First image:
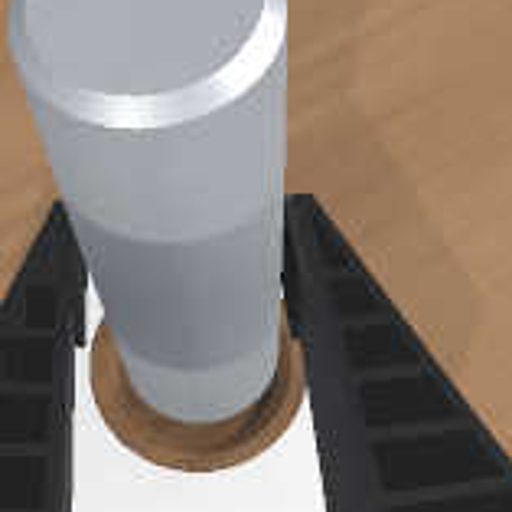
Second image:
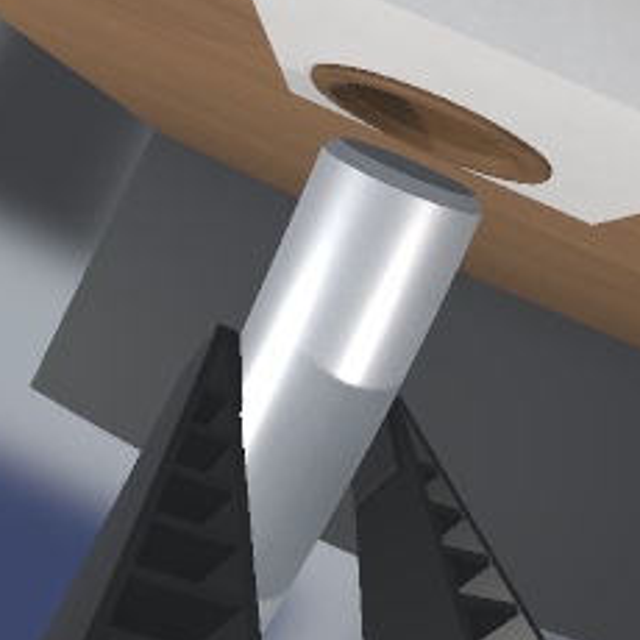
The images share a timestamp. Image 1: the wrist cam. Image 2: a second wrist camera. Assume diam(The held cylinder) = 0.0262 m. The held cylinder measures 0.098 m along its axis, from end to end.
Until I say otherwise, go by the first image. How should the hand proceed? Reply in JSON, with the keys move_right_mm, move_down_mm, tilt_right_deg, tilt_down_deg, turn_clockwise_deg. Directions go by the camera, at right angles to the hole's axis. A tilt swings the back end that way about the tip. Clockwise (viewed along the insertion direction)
{"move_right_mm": 0.1, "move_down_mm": 1.3, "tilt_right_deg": 7, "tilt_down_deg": 12, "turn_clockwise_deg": 0}
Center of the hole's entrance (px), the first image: x=200, y=365
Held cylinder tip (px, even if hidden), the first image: x=201, y=354
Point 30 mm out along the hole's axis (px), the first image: x=214, y=343
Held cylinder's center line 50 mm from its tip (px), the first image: x=181, y=231
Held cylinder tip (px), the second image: x=408, y=166
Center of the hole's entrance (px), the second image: x=427, y=131
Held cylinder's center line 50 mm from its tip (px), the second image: x=279, y=443
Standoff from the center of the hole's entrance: 5.8 mm
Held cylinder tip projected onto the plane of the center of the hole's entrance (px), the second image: x=423, y=131
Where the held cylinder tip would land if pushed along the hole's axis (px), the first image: x=199, y=358
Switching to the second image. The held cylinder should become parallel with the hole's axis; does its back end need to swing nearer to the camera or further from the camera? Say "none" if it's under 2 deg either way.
Nearer
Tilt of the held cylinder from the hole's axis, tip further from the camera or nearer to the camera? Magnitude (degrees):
Nearer, 13.9 deg
